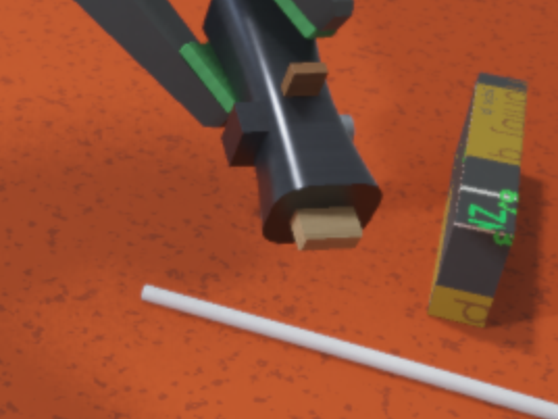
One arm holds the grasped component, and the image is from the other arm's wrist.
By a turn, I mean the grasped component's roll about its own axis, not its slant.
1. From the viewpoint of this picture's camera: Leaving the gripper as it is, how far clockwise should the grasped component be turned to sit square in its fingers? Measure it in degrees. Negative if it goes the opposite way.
31
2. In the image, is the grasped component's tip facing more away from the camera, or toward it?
toward
